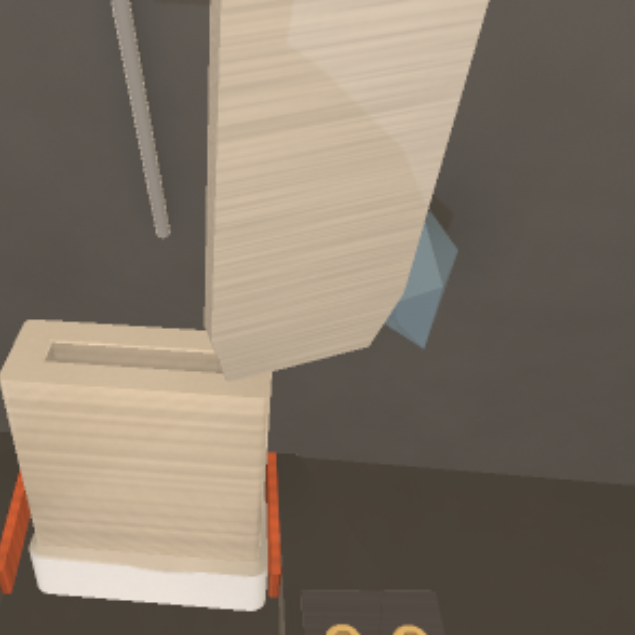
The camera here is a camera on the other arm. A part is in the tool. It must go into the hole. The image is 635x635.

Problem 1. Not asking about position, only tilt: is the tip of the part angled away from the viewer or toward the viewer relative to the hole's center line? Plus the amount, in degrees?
away, 12°
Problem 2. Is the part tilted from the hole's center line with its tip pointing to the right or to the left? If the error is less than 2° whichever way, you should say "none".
none
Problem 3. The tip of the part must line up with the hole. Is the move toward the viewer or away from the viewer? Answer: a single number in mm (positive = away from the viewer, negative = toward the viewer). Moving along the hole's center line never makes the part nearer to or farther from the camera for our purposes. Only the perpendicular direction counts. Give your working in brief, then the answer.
Tip at (297, 361), hole at (140, 356)
Gap along the axis ≈ 6.8 mm
Pushed straight in, it lands at (293, 407)
Its miss has a component of 50.6 px toward the viewer
Scale that way ≈ 4.75 px/mm
Offset = 50.6 / 4.75 = 10.7 mm
So: 10.7
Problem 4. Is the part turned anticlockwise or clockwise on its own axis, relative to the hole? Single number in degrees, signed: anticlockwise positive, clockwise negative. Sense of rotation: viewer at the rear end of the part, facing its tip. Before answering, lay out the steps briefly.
Across its tip, its midline runs from (226, 379) to (366, 343)
Matched to the hole, that would run from (221, 353) to (374, 368)
So it's rolled about 26° anticlockwise
So: 26
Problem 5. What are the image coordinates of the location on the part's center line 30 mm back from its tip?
(337, 113)
